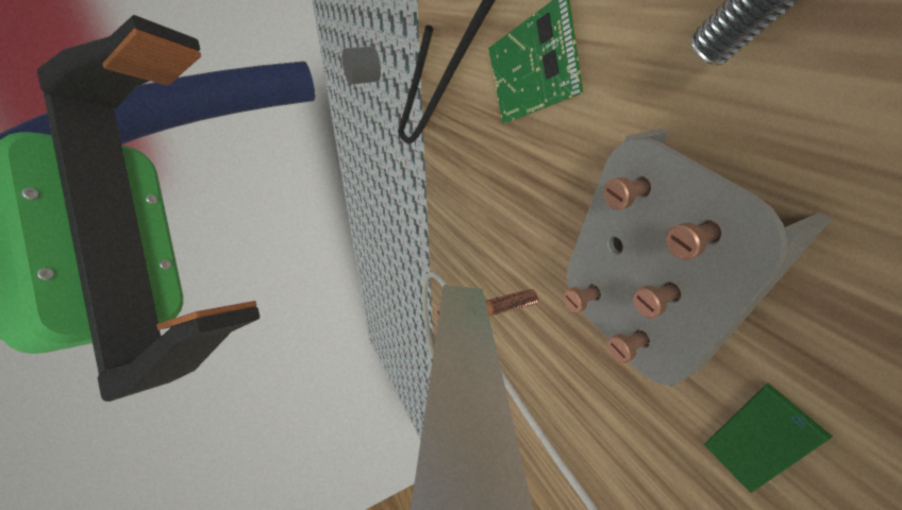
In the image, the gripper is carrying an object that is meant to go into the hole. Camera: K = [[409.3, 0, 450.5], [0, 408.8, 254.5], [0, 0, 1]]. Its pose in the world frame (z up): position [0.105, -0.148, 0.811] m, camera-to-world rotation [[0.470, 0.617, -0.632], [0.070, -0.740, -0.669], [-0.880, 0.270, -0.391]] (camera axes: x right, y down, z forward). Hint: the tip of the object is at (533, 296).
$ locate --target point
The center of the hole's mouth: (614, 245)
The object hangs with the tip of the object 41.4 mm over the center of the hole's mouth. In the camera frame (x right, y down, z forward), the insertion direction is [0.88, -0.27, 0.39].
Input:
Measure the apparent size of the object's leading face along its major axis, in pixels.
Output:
16
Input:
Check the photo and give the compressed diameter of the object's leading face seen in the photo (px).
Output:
9
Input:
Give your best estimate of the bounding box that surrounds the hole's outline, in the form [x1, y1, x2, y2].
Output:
[608, 237, 622, 254]
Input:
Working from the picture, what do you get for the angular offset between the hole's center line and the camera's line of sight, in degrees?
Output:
46
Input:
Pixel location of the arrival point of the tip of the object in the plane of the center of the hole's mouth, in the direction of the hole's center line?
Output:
(631, 258)
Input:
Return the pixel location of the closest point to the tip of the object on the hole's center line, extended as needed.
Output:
(518, 280)
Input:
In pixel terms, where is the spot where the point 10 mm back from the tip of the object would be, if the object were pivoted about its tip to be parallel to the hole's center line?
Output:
(505, 307)
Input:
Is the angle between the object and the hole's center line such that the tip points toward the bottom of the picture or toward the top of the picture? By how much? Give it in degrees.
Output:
5° down
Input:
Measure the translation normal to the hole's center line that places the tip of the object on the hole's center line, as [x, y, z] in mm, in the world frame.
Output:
[-7.7, -0.3, 0.0]
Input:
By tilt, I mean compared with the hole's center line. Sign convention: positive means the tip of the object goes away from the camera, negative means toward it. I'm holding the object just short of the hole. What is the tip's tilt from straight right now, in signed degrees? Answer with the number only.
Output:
3
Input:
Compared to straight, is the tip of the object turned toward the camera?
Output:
No
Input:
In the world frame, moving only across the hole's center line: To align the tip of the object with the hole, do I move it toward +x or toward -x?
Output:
-x
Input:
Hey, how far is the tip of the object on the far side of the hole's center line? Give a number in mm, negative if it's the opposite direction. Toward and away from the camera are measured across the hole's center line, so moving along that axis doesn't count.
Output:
-4.7
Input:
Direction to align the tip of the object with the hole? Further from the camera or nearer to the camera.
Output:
further
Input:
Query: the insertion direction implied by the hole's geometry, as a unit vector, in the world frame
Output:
[0.00, 0.00, -1.00]
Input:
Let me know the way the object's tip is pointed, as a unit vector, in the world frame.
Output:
[0.05, -0.10, -0.99]
